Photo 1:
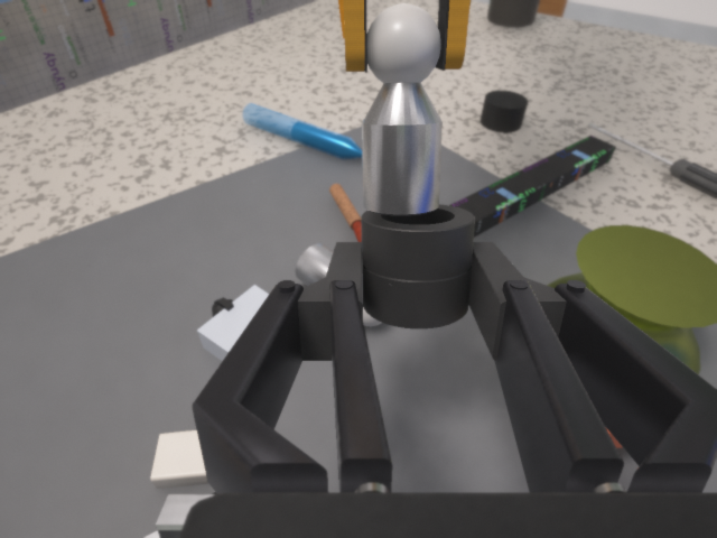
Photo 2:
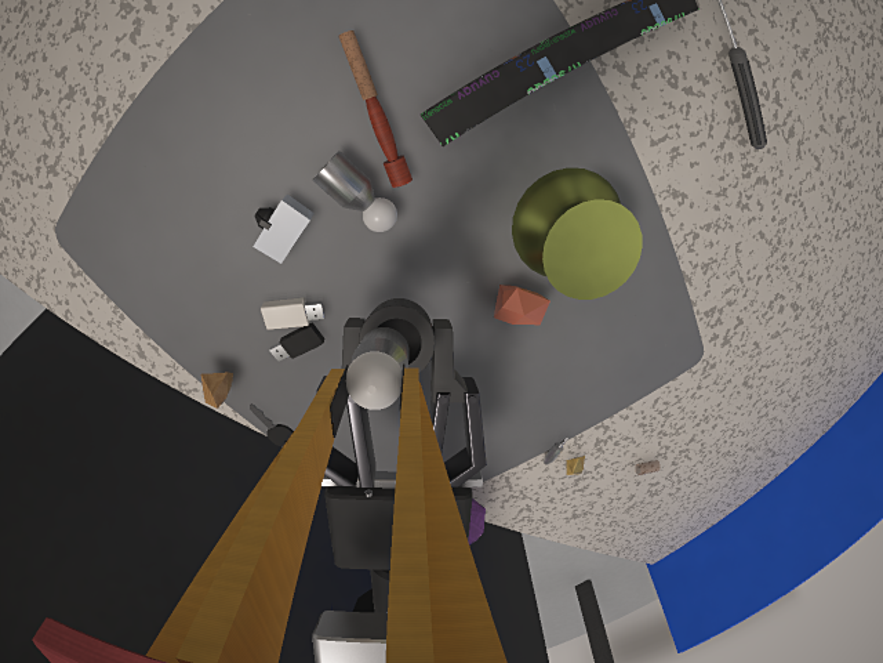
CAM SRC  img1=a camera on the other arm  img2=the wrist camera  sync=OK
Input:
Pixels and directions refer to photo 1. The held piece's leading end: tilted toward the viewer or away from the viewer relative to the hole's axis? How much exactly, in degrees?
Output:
0°

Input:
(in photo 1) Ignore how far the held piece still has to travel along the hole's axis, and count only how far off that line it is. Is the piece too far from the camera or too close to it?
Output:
Too close to the camera, by 4 mm.
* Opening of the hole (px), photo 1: (417, 215)
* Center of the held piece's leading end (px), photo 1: (400, 206)
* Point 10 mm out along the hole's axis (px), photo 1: (418, 183)
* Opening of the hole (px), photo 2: (396, 343)
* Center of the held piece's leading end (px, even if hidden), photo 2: (384, 351)
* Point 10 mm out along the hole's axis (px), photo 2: (395, 348)
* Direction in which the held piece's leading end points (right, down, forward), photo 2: [-0.06, -0.18, 0.98]
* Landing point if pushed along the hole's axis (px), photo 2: (384, 350)
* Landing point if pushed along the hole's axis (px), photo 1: (400, 217)
